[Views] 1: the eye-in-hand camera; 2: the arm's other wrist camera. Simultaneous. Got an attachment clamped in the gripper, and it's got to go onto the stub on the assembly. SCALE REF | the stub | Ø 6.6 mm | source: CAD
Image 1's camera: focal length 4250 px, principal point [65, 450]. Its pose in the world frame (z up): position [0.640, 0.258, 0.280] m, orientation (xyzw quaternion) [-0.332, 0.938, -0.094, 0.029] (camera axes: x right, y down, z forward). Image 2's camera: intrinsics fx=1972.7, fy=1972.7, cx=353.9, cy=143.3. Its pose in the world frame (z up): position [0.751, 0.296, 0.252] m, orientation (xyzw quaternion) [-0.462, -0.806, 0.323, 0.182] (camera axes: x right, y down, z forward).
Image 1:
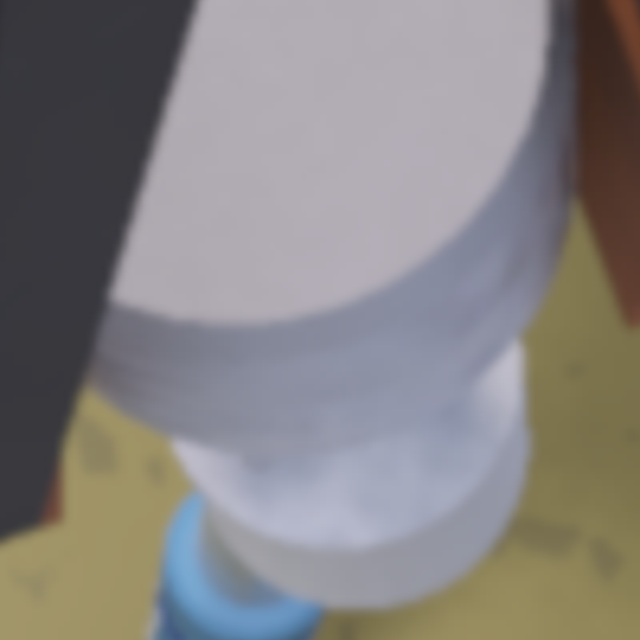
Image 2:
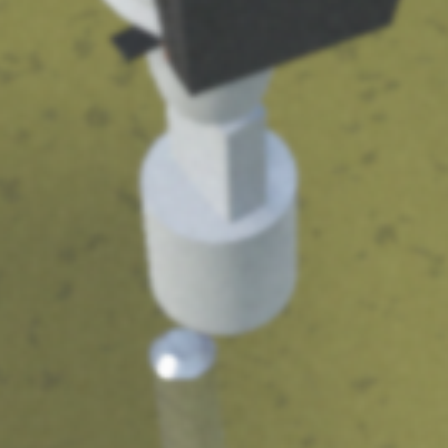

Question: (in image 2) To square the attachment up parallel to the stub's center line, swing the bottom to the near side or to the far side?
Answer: near side
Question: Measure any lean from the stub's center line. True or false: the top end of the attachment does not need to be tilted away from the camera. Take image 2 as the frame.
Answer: False
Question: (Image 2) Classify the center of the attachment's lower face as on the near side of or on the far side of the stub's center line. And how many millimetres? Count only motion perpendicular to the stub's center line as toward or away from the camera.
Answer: far side, 1.8 mm
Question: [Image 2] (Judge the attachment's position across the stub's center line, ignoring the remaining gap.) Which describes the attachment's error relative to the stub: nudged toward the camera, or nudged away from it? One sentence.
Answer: It's nudged away from the camera.
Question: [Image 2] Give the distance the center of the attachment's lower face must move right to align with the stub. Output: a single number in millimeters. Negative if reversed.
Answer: -4.8
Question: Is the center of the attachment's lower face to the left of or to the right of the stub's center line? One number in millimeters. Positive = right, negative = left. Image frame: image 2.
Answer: 4.8
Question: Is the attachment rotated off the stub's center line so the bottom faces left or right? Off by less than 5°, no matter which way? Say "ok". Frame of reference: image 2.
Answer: ok
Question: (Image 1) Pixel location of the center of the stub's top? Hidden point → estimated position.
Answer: [306, 376]
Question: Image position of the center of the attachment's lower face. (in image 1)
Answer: [360, 446]
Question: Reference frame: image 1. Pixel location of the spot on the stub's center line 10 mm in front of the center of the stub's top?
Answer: [321, 326]
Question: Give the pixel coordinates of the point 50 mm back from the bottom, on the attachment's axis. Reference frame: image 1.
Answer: [275, 149]
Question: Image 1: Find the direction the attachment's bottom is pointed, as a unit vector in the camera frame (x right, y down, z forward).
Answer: [0.12, 0.18, 0.98]
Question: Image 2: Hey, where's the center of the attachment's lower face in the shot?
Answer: [223, 274]
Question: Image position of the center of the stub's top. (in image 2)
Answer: [182, 344]
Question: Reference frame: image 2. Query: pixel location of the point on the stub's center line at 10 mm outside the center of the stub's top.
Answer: [175, 281]
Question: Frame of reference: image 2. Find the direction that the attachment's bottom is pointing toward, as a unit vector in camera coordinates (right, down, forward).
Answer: [-0.03, 0.59, 0.81]
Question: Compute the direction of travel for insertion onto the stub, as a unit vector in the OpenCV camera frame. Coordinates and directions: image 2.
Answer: [0.01, 0.69, 0.73]
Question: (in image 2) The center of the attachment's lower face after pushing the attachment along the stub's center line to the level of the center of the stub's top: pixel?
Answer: [228, 325]
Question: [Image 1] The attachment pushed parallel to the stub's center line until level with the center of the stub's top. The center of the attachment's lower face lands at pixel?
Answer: [346, 482]
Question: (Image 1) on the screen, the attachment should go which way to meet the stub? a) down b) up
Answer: b
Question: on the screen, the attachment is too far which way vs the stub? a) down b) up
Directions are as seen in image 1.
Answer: a
